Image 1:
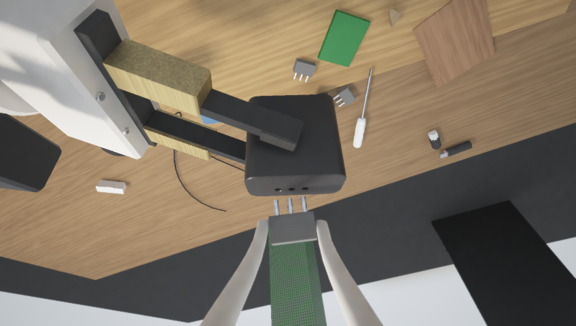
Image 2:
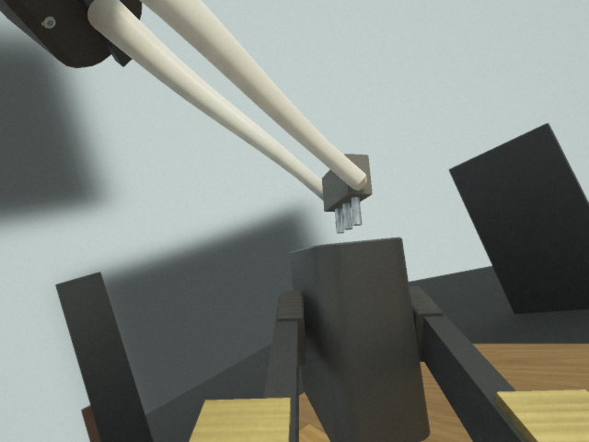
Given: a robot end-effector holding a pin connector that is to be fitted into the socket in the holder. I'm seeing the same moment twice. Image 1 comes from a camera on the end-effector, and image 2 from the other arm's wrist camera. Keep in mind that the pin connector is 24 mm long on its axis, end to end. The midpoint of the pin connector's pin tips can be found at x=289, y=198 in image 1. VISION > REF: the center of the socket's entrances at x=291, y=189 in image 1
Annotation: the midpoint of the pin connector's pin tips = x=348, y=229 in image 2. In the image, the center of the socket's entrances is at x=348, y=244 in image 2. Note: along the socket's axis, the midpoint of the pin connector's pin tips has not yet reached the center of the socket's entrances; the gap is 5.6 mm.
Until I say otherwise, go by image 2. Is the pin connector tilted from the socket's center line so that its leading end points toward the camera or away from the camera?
Toward
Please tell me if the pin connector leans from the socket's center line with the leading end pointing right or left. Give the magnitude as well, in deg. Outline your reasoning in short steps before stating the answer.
Leading end at x=348, y=229
10 mm back along its center line: x=346, y=203
If it were straight, that would be at x=345, y=202
The difference has a component of 1.0 px right
At about 2.69 px/mm, that's 1.0 / 2.69 = 0.4 mm
Its tail end leans asin(0.4 / 10) = 2° that way, so its leading end points left
Answer: Left, 2°
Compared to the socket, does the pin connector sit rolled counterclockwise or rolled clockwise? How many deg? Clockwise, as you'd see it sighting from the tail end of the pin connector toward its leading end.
Counterclockwise, 4°
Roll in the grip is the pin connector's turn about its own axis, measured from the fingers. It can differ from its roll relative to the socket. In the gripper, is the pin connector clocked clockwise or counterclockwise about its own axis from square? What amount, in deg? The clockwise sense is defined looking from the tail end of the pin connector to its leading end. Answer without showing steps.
Counterclockwise, 3°
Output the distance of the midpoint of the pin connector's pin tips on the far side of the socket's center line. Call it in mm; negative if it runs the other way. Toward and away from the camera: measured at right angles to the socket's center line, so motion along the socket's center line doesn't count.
-1.6
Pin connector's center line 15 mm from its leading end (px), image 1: x=292, y=224
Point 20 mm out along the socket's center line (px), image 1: x=293, y=223
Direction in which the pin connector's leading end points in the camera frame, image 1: [-0.11, -0.91, 0.40]
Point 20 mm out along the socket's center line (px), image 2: x=341, y=192
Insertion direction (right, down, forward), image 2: [0.10, 0.99, -0.12]
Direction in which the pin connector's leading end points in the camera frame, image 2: [0.05, 0.98, -0.20]
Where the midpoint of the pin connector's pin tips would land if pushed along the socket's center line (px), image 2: x=350, y=244
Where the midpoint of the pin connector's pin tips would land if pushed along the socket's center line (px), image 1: x=288, y=189
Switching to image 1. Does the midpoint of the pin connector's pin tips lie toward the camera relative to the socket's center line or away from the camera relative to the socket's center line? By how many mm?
Away, 0.1 mm
